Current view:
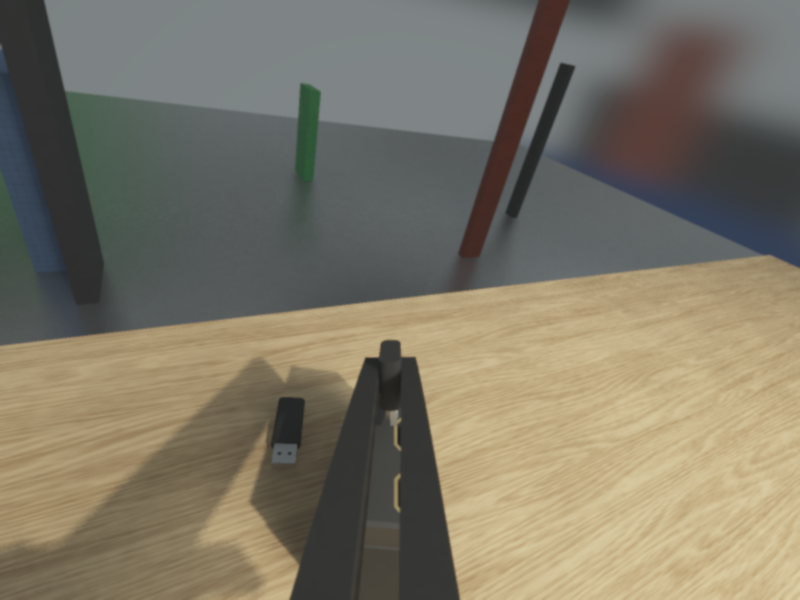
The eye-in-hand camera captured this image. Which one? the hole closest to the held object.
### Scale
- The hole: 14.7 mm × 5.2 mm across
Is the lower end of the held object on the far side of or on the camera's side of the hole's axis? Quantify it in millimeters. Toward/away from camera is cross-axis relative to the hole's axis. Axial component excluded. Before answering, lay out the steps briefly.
Bottom at (392, 415), hole at (402, 434)
Gap along the axis ≈ 5.4 mm
Pushed straight in, it lands at (389, 423)
Its miss has a component of 6.1 px away from the camera
Scale that way ≈ 1.88 px/mm
Offset = 6.1 / 1.88 = 3.2 mm
So: Far side, 3.2 mm
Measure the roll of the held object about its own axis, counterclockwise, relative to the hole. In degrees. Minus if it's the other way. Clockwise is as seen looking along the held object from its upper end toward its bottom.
-3
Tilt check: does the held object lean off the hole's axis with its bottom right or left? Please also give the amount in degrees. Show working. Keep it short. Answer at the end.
Bottom at (392, 415)
30 mm back along its center line: (390, 352)
If it were straight, that would be at (407, 363)
The difference has a component of 20.0 px left
At about 2.56 px/mm, that's 20.0 / 2.56 = 7.8 mm
Its upper end leans asin(7.8 / 30) = 15° that way, so its bottom points right
So: Right, 15 degrees
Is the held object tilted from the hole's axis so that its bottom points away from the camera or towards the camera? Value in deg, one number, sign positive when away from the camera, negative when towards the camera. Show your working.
If it were straight, the held object would be seen about 42° from end-on
It's seen about 53° from end-on
Its upper end leans 53 - 42 = 11° away from the camera, so its bottom points towards the camera
So: -11
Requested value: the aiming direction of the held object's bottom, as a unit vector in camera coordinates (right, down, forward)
[0.02, 0.94, 0.35]
